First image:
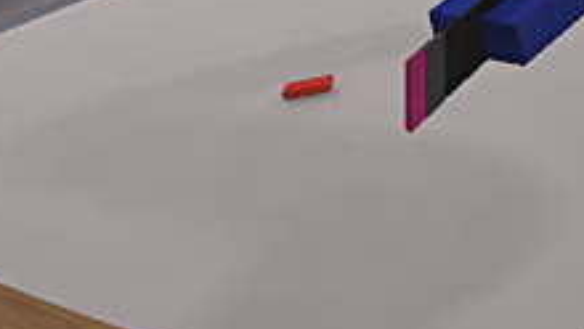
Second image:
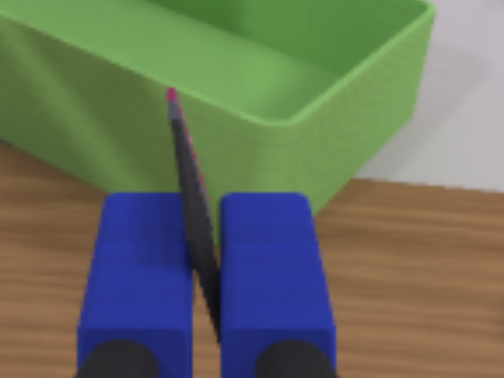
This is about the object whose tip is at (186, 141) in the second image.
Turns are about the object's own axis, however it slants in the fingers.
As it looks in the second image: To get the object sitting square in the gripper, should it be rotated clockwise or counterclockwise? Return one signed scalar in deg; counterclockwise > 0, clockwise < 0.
-16
